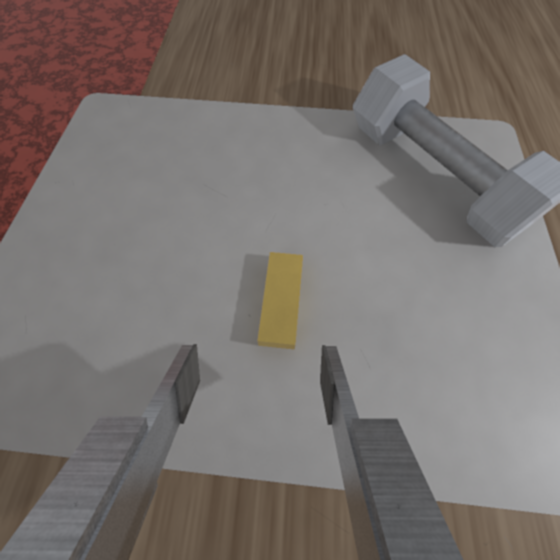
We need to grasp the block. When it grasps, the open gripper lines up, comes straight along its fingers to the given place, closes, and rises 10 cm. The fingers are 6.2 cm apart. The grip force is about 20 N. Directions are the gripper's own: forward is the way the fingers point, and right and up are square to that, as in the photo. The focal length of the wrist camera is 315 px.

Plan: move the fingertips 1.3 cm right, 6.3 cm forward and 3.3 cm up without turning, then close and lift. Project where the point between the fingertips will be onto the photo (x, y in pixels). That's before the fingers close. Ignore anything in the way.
(284, 265)

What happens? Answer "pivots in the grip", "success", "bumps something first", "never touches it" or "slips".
never touches it
